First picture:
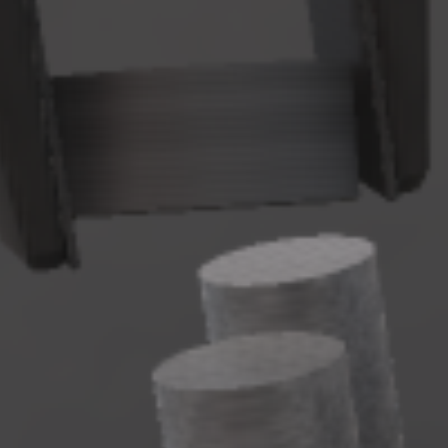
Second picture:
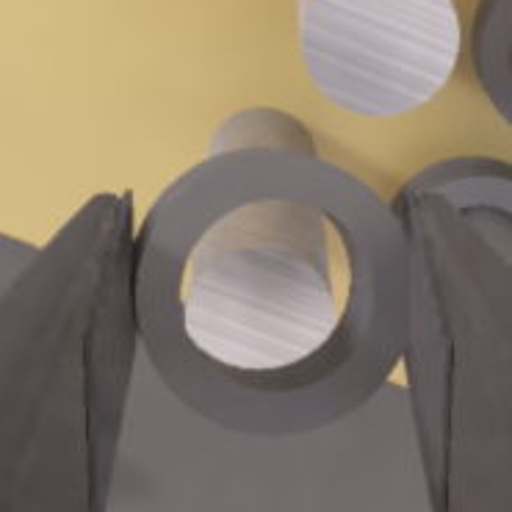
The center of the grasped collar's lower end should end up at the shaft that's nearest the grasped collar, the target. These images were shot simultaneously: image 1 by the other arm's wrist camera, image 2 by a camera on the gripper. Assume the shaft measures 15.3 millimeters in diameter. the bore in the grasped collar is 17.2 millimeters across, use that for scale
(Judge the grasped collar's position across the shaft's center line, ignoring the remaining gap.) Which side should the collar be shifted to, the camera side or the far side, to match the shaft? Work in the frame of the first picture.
The camera side, 8 mm.

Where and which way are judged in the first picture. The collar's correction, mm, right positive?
2 mm

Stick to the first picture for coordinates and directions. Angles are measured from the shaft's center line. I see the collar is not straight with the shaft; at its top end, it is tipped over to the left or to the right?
It is tipped to the right.

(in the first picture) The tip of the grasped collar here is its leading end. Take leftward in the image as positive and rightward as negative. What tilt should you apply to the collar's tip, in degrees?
-5.4°

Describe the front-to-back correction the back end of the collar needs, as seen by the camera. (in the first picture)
Leaning toward the camera

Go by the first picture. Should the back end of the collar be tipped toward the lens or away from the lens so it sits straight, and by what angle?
Toward the lens, 12.8°
